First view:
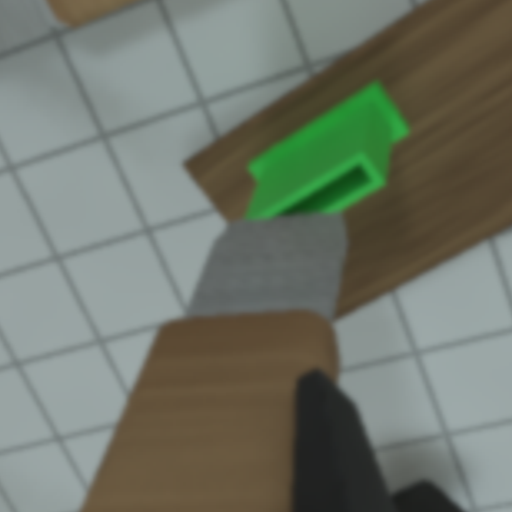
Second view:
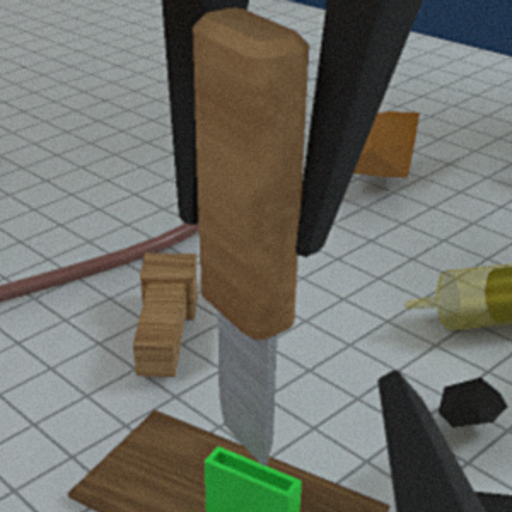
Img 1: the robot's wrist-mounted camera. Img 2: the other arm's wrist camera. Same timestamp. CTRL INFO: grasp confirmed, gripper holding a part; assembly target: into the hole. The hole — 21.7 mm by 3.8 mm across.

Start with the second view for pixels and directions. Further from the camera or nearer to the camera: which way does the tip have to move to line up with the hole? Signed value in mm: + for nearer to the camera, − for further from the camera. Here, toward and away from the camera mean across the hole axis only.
-3.6
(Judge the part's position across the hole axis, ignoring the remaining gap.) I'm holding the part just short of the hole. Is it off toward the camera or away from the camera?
It's off toward the camera.
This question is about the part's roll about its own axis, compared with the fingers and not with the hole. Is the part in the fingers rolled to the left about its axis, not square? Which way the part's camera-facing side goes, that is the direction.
yes
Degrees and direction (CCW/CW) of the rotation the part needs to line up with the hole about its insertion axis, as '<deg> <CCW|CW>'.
27 CCW
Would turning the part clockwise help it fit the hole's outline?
No.
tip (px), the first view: (286, 219)
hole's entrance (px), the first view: (311, 204)
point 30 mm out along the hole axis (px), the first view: (287, 293)
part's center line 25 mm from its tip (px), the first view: (262, 298)
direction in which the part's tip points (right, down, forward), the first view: [0.19, -0.52, 0.83]
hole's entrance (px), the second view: (252, 470)
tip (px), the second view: (245, 444)
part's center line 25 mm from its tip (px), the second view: (245, 360)
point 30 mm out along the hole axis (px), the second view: (253, 377)
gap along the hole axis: 12.4 mm
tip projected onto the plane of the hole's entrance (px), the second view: (244, 480)
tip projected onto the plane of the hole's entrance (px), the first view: (296, 186)
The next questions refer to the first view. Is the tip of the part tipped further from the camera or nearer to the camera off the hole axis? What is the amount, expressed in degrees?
0 deg
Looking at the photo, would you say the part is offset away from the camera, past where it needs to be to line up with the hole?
No
